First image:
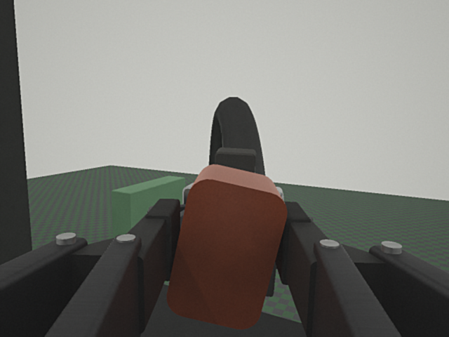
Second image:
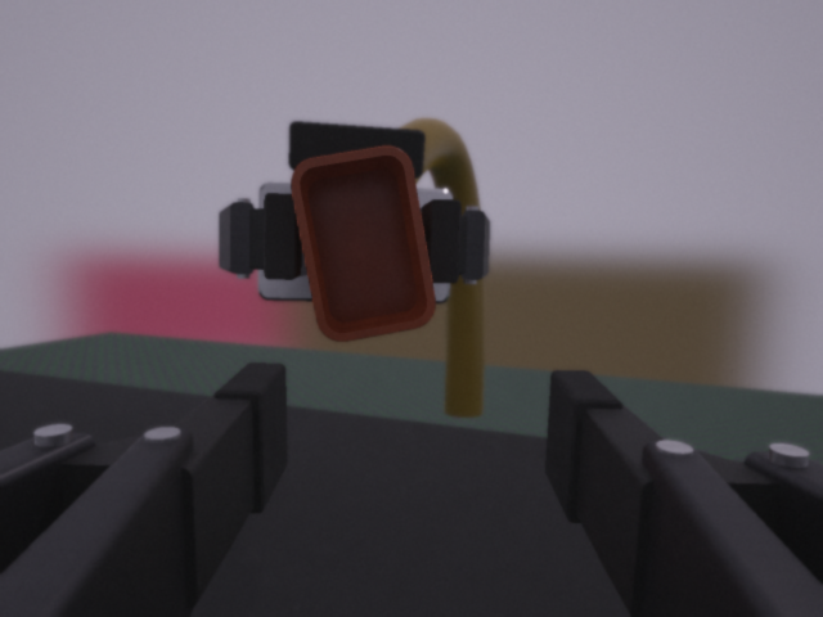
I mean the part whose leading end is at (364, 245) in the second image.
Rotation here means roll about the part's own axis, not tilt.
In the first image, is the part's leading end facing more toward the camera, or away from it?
Away

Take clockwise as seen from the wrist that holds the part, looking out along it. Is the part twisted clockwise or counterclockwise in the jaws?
Clockwise

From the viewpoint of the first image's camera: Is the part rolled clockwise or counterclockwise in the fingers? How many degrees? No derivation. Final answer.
Clockwise, 12 degrees
